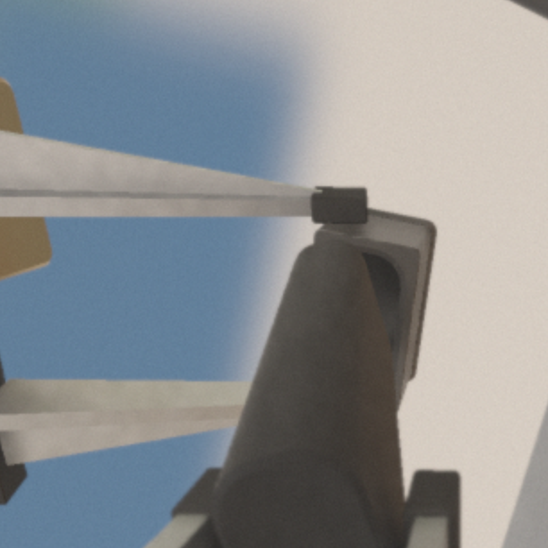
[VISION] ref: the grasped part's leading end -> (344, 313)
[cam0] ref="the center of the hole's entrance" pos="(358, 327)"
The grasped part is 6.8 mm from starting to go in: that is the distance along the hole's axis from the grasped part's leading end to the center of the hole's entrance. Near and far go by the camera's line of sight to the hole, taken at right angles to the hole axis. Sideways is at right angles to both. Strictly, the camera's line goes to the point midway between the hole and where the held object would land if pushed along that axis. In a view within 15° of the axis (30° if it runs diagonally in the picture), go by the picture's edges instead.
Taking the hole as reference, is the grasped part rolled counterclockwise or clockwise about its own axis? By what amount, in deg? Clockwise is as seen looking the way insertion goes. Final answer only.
counterclockwise, 23 deg

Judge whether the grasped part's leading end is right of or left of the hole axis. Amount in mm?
left, 5.0 mm

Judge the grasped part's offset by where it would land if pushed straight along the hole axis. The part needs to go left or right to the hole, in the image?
Right

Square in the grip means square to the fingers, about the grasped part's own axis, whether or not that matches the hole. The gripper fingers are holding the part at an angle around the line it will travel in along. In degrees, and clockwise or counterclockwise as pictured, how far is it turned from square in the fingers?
13 degrees, counterclockwise

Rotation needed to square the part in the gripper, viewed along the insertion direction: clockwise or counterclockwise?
Clockwise

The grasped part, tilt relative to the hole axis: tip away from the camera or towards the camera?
away

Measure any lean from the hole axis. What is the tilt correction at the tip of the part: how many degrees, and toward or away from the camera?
6° toward the camera

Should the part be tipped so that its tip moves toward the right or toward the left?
Its tip should move toward the right.

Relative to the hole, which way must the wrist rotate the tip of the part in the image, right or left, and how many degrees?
Right, 7 degrees

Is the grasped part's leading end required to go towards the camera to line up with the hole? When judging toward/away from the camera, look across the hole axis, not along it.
no

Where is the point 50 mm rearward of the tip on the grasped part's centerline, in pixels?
(339, 373)

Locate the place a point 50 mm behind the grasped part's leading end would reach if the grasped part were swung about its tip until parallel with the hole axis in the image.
(302, 377)

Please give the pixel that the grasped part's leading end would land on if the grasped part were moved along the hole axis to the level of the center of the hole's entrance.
(348, 306)

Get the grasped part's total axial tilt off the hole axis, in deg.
9 deg
